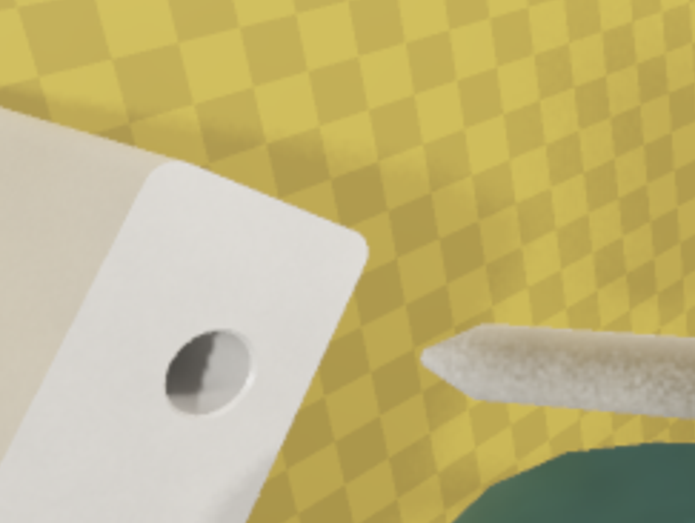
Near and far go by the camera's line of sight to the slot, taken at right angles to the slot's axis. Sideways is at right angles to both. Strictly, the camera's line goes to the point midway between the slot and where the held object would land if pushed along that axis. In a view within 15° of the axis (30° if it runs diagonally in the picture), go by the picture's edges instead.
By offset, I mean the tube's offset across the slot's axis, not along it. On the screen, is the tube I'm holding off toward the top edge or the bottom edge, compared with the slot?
top
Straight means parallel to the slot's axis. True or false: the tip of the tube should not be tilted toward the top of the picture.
False
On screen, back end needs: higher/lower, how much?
Lower, 11°
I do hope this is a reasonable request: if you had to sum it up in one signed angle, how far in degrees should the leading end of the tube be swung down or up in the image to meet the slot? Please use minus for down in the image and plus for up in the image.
+11°
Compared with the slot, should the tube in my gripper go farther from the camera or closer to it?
It should go closer to the camera.
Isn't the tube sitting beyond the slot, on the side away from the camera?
Yes
